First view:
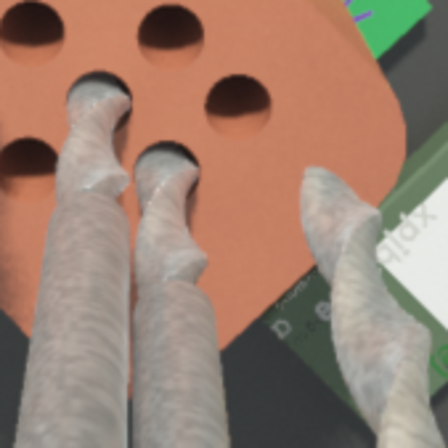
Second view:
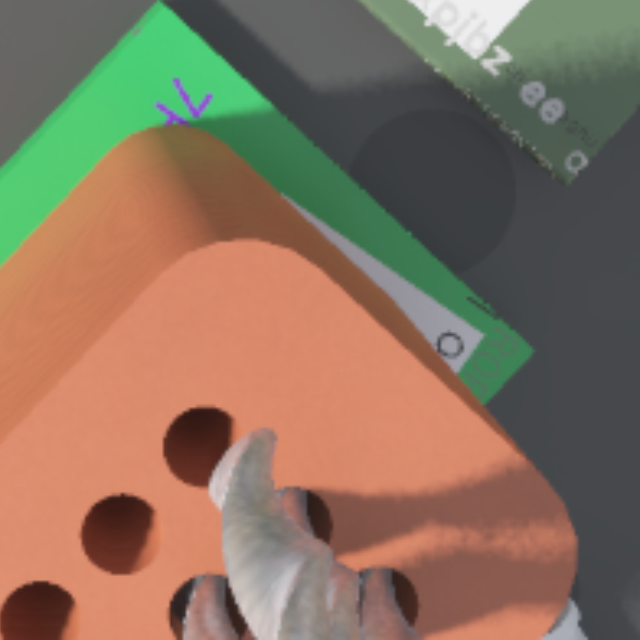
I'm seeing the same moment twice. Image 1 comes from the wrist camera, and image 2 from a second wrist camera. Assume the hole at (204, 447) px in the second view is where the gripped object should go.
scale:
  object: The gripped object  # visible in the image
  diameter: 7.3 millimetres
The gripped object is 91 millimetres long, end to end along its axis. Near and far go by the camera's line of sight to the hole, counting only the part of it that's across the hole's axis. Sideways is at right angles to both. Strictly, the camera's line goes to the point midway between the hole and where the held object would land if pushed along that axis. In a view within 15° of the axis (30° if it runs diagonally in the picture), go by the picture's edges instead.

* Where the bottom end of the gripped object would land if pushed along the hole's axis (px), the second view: (203, 367)
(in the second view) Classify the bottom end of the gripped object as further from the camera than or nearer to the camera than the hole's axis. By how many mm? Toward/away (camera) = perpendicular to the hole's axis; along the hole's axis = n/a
Nearer, 7.0 mm
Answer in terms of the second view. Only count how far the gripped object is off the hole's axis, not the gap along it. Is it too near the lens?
Yes
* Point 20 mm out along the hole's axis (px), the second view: (244, 560)
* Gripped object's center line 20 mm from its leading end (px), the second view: (296, 608)
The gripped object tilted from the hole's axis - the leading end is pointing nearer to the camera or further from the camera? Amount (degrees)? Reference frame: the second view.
0 degrees
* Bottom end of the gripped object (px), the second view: (242, 465)
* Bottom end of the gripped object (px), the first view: (333, 194)
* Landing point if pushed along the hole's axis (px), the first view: (304, 109)
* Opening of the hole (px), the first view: (238, 107)
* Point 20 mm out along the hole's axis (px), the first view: (255, 192)
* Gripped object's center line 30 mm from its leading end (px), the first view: (400, 395)
